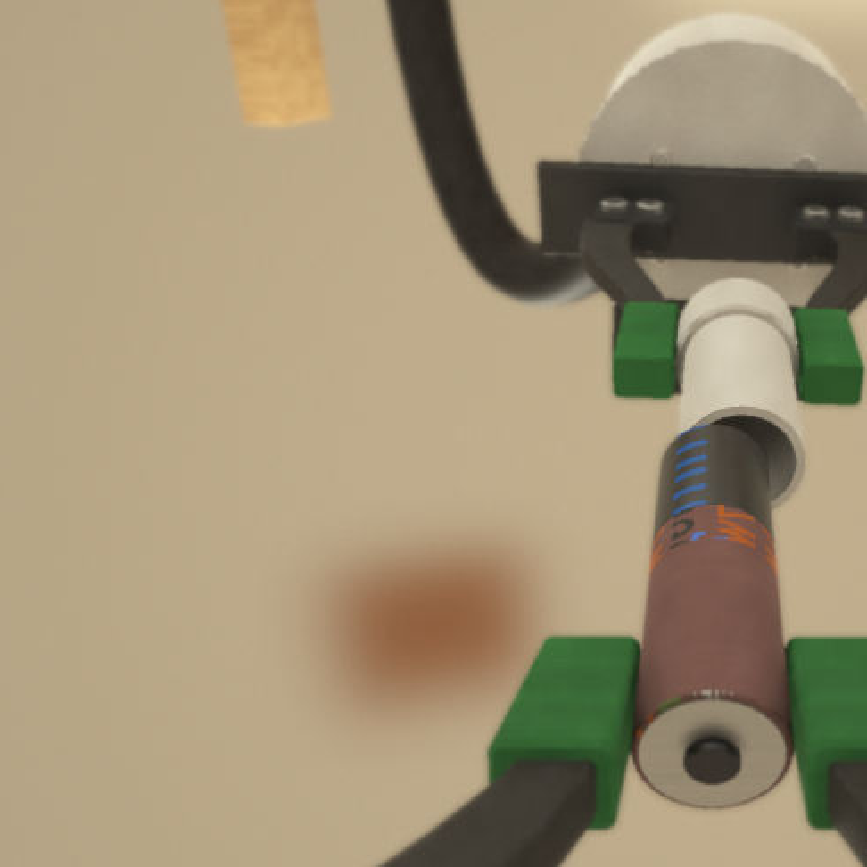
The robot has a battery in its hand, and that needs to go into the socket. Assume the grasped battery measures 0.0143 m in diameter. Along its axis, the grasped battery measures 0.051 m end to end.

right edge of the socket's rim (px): (796, 463)
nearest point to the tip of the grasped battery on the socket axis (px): (741, 473)
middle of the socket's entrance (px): (741, 463)
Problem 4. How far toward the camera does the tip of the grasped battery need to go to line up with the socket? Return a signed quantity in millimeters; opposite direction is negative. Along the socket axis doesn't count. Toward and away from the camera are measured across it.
0
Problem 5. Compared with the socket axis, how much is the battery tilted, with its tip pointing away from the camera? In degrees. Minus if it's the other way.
+1
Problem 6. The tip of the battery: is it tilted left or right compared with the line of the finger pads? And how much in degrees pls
0°
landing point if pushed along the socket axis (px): (713, 462)
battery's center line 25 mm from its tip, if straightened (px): (712, 586)
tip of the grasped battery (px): (713, 471)
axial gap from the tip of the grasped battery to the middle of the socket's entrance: 2 mm
